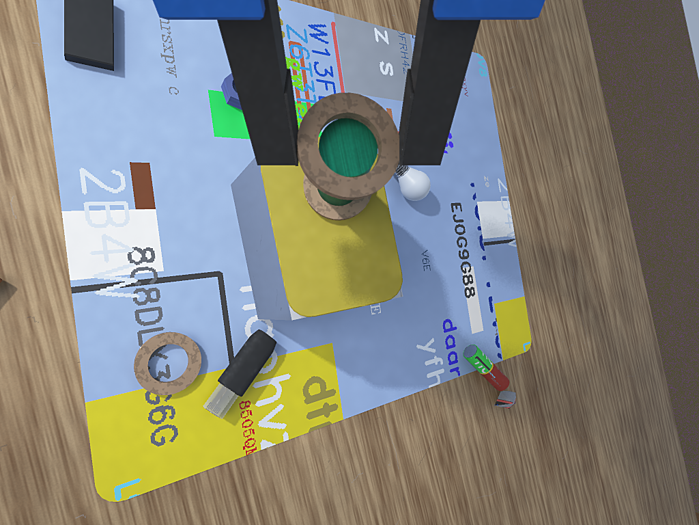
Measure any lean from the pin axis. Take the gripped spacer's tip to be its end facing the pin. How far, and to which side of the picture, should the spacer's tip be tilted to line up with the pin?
5.8° to the right

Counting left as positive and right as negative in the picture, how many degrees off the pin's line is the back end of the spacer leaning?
-5.8°

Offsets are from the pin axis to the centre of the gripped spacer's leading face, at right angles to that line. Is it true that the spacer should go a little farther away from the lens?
Yes

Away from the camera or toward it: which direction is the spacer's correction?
Away from the camera.
